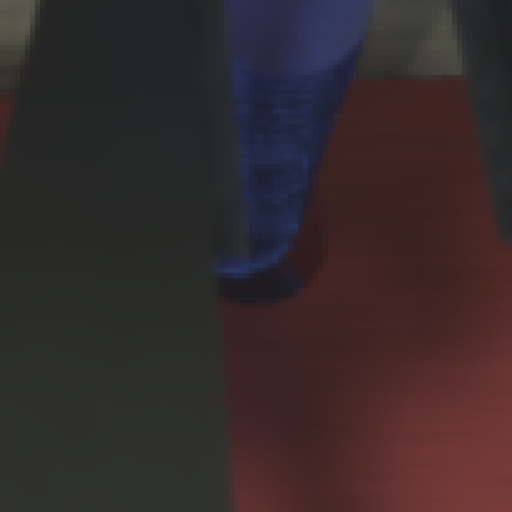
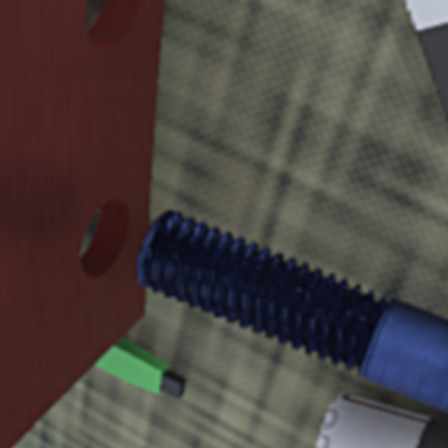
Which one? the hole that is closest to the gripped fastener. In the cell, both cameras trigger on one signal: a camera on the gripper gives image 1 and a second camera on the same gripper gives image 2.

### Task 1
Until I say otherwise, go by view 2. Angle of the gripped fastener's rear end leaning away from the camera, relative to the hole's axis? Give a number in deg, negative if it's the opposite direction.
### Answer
5
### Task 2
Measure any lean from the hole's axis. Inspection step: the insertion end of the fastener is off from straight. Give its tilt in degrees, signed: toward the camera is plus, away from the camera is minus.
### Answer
5°
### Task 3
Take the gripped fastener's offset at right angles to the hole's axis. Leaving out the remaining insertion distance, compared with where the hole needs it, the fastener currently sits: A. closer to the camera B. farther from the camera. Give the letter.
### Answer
A
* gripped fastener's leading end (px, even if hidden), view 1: (225, 203)
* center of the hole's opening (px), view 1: (251, 229)
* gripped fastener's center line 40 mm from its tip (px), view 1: (272, 20)
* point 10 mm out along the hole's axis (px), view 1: (257, 198)
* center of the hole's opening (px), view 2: (105, 238)
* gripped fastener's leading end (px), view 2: (155, 247)
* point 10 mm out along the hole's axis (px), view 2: (148, 255)
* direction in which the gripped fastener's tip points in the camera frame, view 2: [-0.92, -0.38, 0.08]
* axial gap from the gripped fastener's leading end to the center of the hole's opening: 12 mm
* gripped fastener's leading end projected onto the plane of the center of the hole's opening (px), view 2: (102, 226)
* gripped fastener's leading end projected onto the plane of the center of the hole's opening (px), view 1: (220, 240)
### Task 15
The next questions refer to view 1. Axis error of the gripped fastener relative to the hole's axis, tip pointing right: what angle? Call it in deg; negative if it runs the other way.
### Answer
-3
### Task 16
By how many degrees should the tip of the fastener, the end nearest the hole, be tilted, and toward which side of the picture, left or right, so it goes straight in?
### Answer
3° to the right
